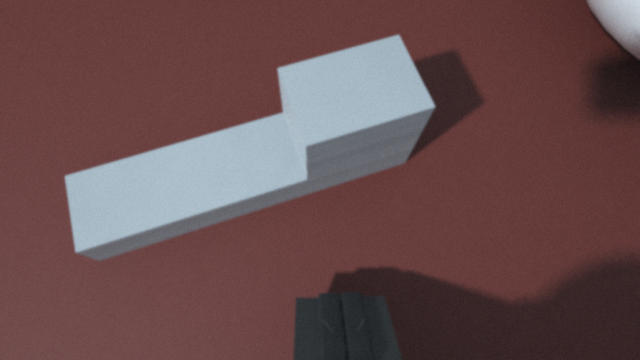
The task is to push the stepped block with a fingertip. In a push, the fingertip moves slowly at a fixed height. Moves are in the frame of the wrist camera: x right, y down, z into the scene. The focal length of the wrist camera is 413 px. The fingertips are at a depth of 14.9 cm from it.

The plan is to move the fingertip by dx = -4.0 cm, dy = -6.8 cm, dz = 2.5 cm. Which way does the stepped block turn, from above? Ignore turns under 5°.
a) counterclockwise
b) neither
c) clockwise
c

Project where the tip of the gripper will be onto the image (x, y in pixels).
(241, 140)

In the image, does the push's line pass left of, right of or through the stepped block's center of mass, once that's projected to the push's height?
Left of it
